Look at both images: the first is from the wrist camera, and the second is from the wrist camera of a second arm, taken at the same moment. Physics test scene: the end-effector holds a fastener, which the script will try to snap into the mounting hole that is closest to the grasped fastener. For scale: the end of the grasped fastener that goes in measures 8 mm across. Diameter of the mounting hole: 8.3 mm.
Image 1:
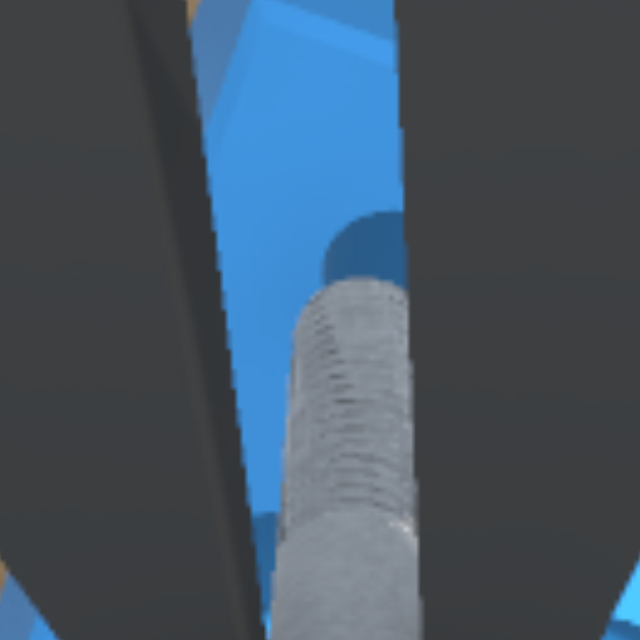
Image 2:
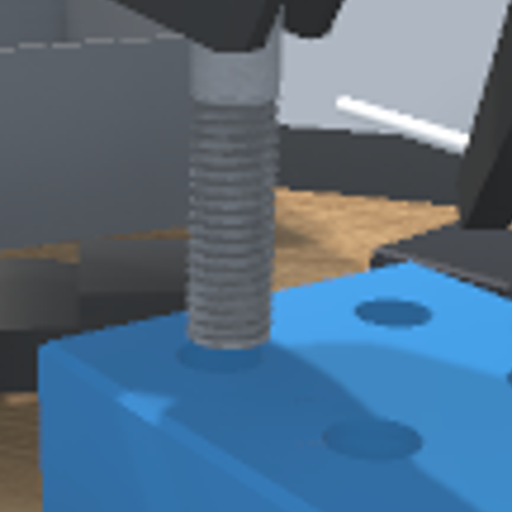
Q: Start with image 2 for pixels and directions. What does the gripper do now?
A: Shift the fastener 0.8 mm to the left and 2.5 mm further from the camera. Then guide it straight in.
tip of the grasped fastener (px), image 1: [364, 336]
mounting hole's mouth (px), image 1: [395, 276]
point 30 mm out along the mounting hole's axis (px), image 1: [376, 602]
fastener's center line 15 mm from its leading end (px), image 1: [356, 492]
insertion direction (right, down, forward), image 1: [0.01, -0.68, 0.73]
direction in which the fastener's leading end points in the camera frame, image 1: [0.00, -0.68, 0.73]
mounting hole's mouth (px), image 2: [220, 355]
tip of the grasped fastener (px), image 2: [228, 335]
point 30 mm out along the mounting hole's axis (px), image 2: [226, 31]
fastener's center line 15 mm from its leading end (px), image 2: [233, 173]
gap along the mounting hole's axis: 3.0 mm
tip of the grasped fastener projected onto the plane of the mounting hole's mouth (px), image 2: [228, 366]
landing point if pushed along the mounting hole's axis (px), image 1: [366, 307]
